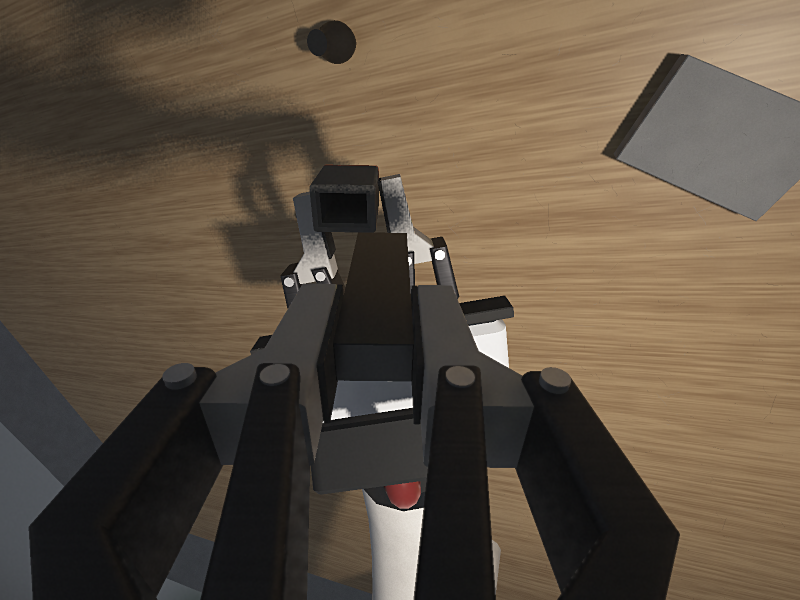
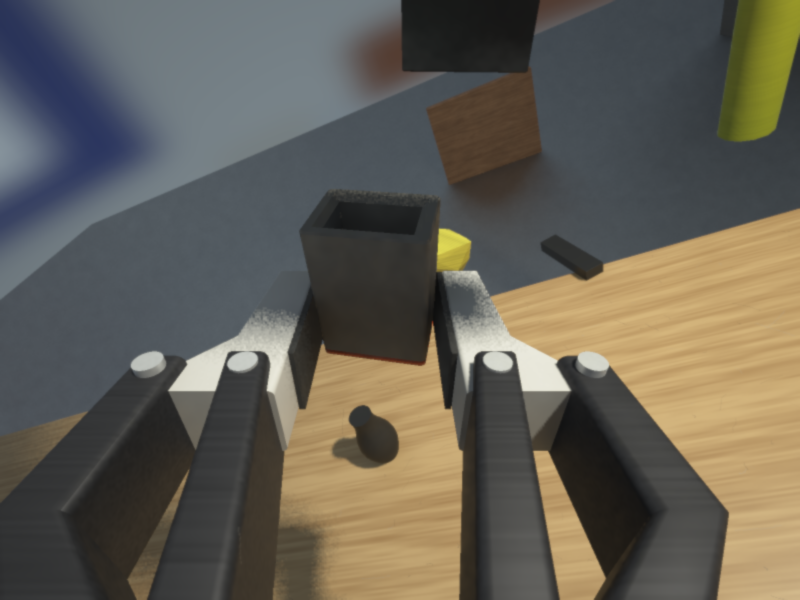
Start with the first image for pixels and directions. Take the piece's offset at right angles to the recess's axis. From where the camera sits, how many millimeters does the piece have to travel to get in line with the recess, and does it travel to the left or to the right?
17 mm, to the left
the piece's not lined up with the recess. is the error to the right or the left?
to the right
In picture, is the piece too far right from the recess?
Yes
